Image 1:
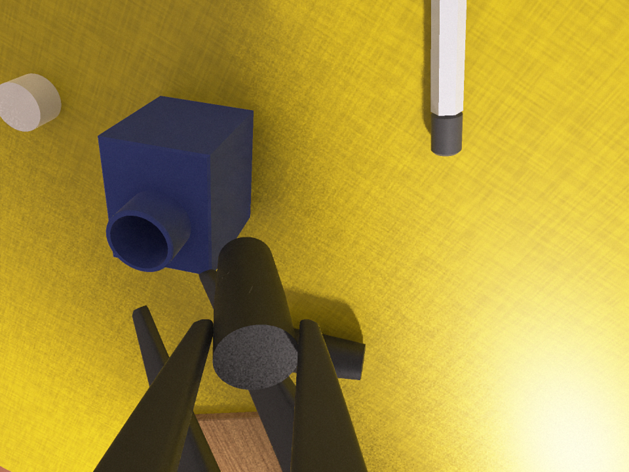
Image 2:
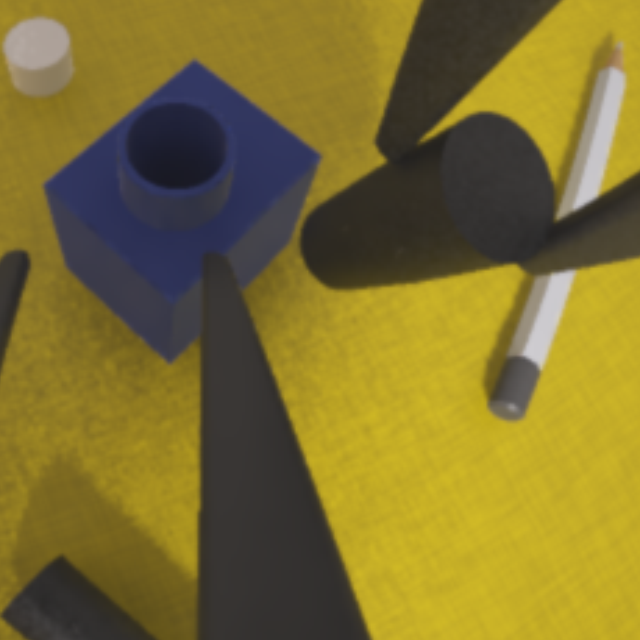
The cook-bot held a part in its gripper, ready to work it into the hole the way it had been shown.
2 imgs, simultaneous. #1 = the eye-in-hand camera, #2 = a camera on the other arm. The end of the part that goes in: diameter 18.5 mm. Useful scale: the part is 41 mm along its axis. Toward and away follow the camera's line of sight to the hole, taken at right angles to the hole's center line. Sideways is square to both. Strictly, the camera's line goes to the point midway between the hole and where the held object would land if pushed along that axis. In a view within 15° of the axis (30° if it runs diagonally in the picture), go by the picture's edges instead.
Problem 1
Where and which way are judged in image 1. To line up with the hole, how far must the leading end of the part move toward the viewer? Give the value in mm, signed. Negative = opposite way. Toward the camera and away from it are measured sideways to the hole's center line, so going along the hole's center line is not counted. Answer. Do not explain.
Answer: -20.9
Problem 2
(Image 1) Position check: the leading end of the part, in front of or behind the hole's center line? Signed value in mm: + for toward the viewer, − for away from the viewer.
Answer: 20.9
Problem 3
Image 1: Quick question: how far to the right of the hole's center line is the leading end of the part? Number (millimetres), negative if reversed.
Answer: 28.0
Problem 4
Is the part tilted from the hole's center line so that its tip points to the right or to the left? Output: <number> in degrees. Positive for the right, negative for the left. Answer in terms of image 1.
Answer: -17
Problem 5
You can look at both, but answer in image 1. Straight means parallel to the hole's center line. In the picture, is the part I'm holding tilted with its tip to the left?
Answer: Yes
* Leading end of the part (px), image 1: (245, 260)
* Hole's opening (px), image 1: (138, 242)
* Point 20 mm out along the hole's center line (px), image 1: (104, 280)
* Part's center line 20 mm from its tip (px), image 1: (250, 302)
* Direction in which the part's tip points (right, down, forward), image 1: [-0.17, -0.51, 0.84]
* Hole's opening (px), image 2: (176, 144)
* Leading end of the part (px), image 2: (340, 245)
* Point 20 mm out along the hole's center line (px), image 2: (179, 78)
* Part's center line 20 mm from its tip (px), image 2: (408, 220)
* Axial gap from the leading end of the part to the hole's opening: 3.0 mm
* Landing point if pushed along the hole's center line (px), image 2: (336, 252)
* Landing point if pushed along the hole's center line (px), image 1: (248, 254)
